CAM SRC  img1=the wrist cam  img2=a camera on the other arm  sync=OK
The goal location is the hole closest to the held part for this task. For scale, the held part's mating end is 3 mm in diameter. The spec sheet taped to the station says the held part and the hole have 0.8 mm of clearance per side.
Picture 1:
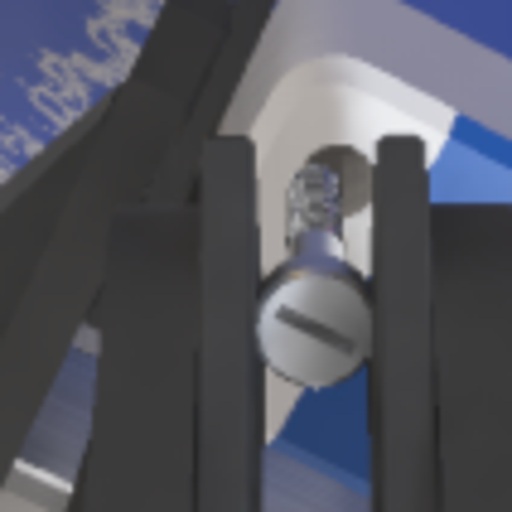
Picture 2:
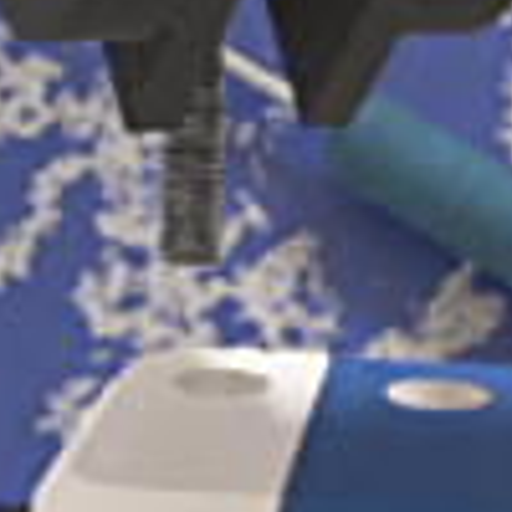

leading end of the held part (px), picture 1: (314, 189)
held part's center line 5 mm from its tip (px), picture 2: (190, 150)
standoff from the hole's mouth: 5.3 mm
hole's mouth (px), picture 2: (223, 381)
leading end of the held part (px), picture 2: (188, 262)
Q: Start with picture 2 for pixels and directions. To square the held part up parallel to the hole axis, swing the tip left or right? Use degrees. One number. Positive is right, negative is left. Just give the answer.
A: 0
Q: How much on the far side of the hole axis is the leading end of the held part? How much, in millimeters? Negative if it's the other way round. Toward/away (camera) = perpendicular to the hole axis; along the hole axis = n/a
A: 0.5
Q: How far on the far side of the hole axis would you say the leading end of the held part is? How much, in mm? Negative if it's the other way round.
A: 0.5
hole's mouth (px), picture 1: (338, 181)
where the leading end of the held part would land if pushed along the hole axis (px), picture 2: (186, 377)
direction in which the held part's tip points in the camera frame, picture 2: [-0.05, 0.96, 0.28]
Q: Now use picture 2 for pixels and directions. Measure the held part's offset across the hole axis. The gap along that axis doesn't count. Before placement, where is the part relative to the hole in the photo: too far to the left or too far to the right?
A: It's too far to the left.
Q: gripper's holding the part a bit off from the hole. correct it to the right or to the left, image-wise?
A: to the right
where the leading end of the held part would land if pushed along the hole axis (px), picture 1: (314, 164)
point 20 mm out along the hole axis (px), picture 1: (343, 292)
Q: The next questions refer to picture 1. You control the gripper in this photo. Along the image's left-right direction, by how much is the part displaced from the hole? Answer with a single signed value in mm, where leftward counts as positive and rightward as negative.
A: +1.3 mm
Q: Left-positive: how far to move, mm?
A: -1.3 mm
